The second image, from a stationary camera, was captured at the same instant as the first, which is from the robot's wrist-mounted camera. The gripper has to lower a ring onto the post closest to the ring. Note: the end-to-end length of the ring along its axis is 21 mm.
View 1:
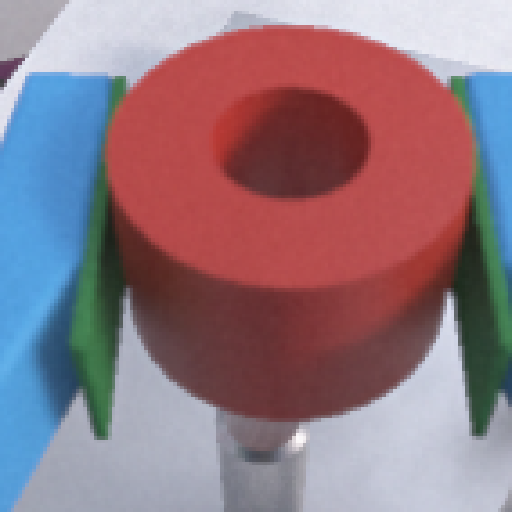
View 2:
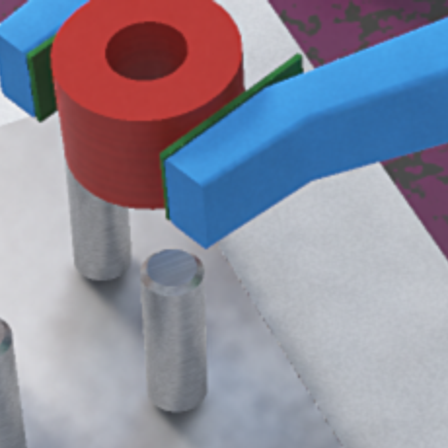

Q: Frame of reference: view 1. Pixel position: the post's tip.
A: (262, 417)
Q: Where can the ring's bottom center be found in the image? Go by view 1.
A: (288, 287)
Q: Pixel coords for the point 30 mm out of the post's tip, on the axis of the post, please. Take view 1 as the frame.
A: (262, 286)
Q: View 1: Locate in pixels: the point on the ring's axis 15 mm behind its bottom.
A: (290, 189)
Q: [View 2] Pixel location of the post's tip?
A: (171, 267)
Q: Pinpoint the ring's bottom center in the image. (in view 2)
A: (155, 142)
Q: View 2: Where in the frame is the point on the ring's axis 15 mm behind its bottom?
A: (149, 79)
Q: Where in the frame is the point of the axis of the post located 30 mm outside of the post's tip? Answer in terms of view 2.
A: (166, 147)
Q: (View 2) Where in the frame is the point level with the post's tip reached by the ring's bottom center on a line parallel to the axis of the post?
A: (161, 260)
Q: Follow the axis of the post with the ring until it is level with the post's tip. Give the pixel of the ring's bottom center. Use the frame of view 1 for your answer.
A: (284, 416)
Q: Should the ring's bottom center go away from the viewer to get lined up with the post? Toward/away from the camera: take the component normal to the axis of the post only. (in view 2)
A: no
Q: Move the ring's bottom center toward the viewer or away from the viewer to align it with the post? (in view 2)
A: toward
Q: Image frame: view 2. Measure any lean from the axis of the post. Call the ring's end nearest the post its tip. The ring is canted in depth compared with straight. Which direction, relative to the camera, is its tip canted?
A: Away from the camera
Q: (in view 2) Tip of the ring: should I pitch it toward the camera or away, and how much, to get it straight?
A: Toward, 2°
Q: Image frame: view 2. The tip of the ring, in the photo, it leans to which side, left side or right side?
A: right
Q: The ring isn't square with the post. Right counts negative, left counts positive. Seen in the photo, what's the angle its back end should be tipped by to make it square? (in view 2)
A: -2°
